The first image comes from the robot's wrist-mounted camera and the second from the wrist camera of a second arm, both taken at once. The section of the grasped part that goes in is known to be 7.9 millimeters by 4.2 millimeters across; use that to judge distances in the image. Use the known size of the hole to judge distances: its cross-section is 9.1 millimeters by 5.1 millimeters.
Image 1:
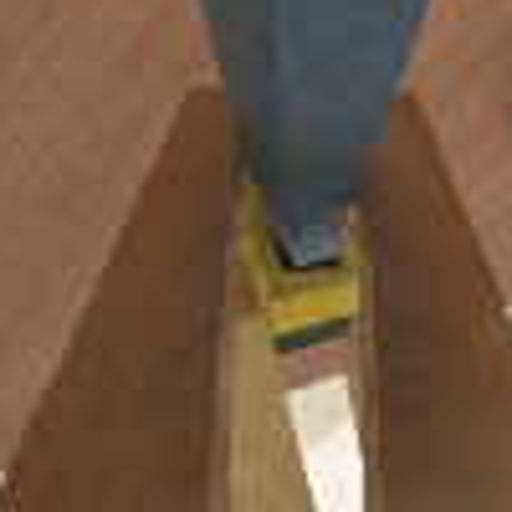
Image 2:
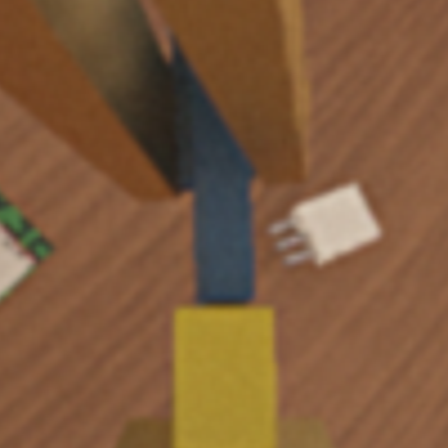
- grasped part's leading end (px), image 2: [223, 307]
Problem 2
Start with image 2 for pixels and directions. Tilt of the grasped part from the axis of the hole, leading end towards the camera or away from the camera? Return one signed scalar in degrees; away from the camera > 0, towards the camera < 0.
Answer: -0.1
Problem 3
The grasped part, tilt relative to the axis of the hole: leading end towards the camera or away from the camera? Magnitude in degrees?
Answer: towards, 0.1°
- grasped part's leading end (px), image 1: [299, 230]
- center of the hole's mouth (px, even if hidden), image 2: [223, 317]
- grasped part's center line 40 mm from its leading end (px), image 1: [303, 39]
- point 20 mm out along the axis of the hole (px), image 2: [223, 117]
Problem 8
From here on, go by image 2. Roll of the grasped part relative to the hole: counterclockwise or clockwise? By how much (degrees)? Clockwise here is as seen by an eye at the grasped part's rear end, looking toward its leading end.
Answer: counterclockwise, 13.0°
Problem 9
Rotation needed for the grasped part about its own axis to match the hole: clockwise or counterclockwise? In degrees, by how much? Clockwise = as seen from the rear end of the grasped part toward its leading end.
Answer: clockwise, 13.0°
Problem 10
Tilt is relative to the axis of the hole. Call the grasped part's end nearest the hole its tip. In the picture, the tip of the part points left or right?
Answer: right
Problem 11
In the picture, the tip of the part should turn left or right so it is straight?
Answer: left
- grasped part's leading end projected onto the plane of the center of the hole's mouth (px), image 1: [299, 233]
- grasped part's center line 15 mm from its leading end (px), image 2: [218, 155]
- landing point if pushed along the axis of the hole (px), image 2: [223, 317]
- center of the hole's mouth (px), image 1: [298, 231]
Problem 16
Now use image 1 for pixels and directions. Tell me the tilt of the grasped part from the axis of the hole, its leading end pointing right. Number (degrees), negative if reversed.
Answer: 1.9
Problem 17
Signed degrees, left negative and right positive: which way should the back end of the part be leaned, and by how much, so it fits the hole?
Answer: +1.9°
